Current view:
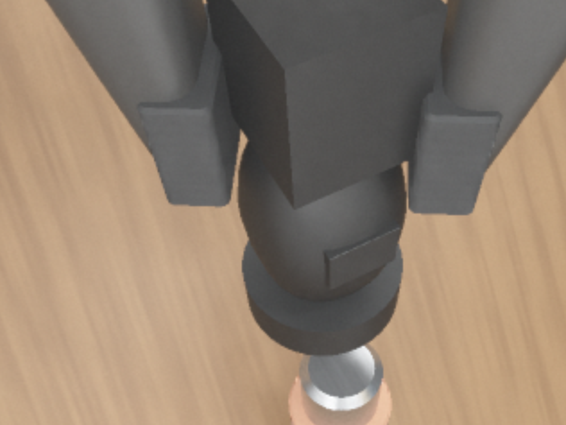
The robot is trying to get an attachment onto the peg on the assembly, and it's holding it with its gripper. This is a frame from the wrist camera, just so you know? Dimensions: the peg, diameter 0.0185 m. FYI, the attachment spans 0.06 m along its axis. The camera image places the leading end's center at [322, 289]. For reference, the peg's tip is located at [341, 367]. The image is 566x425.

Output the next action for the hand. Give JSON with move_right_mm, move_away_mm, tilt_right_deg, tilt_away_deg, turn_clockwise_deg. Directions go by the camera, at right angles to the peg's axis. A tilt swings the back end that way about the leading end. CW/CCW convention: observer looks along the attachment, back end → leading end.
{"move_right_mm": 4.0, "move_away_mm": -4.3, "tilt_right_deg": 0, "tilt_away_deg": 0, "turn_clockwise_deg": 0}
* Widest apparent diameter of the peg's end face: 67 px
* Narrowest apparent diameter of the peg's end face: 60 px
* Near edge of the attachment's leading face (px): [321, 356]
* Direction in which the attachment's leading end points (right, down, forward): [0.03, 0.45, 0.89]
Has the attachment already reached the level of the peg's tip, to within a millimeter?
No
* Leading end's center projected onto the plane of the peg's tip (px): [323, 349]
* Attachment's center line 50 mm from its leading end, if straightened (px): [319, 61]
